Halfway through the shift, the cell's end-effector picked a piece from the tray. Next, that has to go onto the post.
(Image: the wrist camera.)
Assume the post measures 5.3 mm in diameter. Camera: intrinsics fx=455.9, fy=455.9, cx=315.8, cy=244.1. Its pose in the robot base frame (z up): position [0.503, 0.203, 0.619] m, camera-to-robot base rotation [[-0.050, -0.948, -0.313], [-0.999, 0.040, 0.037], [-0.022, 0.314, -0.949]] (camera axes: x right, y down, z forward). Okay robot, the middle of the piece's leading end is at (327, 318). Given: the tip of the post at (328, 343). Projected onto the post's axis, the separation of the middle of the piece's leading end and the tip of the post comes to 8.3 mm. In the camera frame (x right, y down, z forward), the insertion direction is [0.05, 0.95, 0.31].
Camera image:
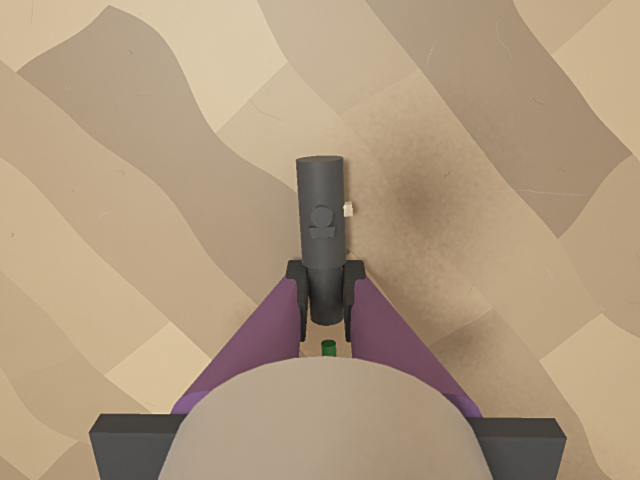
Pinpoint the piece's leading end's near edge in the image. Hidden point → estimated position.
(327, 326)

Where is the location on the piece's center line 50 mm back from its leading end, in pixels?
(320, 177)

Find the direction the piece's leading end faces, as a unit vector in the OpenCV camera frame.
[0.05, 0.95, 0.31]

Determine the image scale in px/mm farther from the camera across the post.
1.5

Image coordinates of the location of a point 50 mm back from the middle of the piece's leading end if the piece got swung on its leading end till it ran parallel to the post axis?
(320, 177)

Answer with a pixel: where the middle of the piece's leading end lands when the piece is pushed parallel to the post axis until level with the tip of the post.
(328, 339)

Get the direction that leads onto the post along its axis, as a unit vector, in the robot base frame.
[-1.00, 0.00, 0.00]

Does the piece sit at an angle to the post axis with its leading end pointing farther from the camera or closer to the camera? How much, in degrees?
0°

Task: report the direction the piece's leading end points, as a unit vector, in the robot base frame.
[-1.00, 0.00, 0.00]

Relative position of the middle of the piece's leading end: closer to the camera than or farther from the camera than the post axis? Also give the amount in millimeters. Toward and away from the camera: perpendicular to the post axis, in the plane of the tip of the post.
Farther, 3 mm

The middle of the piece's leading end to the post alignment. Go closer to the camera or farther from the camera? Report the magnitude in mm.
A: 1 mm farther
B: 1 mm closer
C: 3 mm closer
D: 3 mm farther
C

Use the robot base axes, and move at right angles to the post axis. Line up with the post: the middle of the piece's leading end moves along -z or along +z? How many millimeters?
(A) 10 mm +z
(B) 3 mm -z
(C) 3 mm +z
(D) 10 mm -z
C
